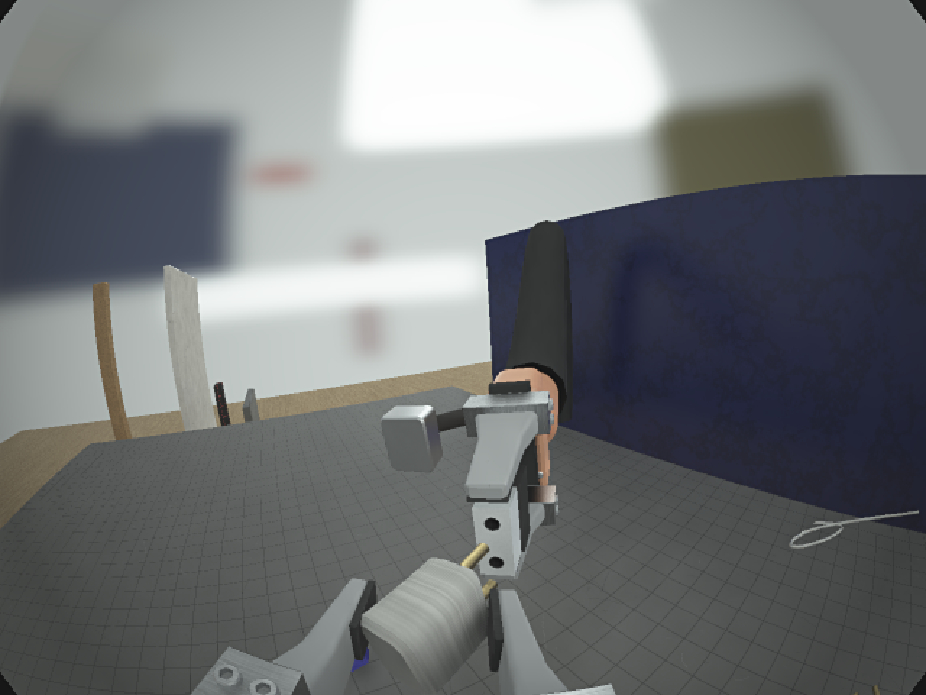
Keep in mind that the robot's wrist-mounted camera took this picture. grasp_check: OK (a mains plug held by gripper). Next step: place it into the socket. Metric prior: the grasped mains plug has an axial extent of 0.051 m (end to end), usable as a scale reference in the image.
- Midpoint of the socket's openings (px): [494, 544]
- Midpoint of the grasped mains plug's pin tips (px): [489, 565]
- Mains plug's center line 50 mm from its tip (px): [395, 660]
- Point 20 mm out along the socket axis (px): [481, 577]
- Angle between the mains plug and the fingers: 37.0 deg
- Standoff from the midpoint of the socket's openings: 9 mm
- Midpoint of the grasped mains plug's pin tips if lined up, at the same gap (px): [488, 559]
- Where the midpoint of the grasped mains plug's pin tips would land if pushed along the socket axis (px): [494, 550]
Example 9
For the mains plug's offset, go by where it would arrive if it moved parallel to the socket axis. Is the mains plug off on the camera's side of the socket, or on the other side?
the other side
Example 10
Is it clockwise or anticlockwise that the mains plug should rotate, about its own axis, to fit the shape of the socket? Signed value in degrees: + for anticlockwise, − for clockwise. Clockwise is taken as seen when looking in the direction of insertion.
-3.3
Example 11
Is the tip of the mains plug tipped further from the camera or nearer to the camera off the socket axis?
Nearer
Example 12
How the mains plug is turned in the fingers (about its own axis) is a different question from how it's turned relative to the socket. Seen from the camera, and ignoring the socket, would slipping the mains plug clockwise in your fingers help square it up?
Yes
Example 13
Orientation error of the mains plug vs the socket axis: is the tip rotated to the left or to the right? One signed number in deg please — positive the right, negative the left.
16.7
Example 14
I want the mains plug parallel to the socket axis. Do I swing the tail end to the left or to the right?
Right
